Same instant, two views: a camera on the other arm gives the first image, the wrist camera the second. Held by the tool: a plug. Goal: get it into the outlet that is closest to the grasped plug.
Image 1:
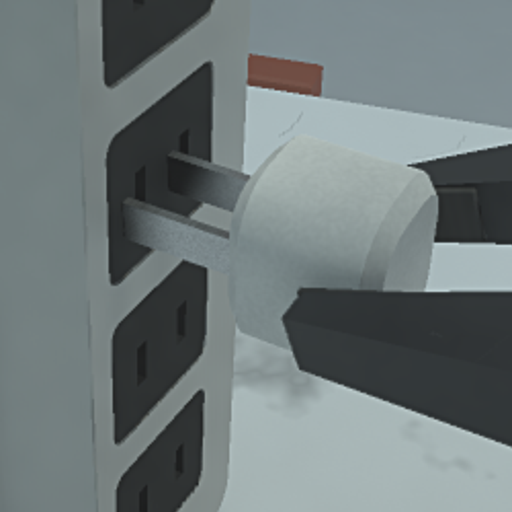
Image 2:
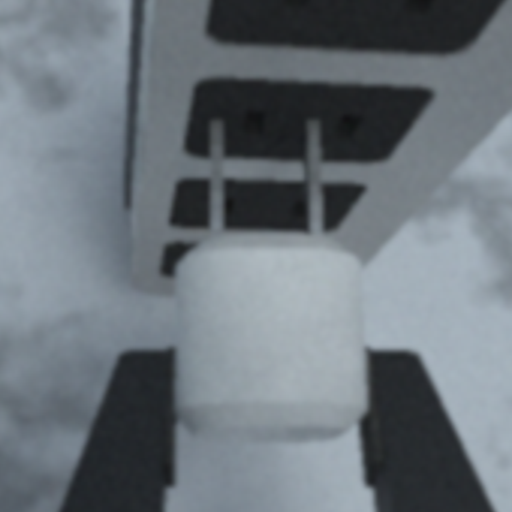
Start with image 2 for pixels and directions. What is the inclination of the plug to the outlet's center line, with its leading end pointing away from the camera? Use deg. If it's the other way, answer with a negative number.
-1
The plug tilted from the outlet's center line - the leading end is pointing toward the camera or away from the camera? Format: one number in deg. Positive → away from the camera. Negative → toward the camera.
-1
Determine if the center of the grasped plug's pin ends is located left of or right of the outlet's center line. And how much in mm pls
4.9 mm left
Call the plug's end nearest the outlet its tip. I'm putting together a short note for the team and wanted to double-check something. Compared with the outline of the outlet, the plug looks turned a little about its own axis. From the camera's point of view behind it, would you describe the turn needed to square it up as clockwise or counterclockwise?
Clockwise
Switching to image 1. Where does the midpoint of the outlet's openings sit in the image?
(162, 173)
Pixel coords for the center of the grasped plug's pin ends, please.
(146, 193)
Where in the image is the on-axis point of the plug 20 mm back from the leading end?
(268, 234)
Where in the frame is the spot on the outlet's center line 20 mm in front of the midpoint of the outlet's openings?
(283, 210)
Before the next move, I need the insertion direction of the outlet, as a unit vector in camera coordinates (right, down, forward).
[-0.86, -0.34, 0.37]
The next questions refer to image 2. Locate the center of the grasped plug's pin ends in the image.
(263, 128)
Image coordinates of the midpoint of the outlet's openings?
(300, 125)
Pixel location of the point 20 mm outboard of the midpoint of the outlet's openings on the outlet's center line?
(304, 268)
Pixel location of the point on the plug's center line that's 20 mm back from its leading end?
(265, 271)
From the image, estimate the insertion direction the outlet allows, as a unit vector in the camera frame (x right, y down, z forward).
[0.00, -0.97, 0.26]
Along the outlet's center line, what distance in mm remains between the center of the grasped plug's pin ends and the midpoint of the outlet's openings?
0.2 mm
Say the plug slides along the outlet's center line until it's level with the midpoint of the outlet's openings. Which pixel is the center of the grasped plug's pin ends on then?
(263, 126)
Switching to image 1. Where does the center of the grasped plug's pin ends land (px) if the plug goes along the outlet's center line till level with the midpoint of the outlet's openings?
(145, 192)
